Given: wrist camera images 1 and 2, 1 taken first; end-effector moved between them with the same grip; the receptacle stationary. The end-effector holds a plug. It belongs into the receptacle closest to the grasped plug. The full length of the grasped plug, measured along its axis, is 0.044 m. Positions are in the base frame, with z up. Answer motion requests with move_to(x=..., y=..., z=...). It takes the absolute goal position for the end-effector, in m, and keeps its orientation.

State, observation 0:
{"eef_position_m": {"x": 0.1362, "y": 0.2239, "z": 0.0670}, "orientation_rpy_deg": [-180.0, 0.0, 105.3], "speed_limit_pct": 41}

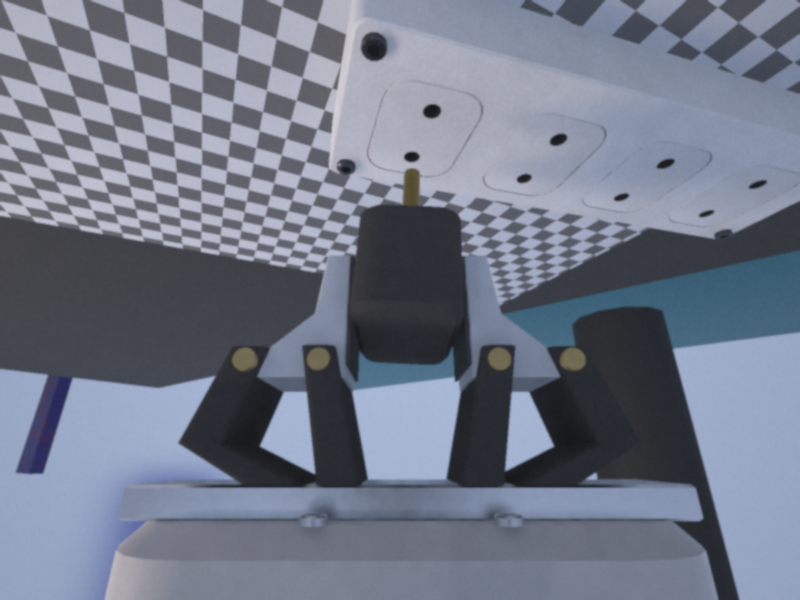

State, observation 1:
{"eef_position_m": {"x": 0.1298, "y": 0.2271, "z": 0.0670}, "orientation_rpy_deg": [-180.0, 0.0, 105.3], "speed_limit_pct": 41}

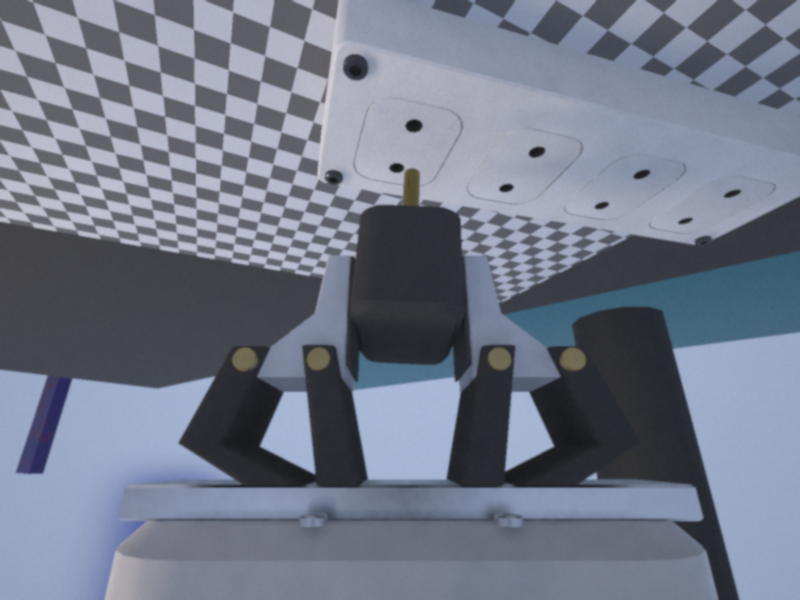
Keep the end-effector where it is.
move_to(x=0.1298, y=0.2271, z=0.0670)

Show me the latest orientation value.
[-180.0, 0.0, 105.3]

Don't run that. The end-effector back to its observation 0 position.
move_to(x=0.1362, y=0.2239, z=0.0670)
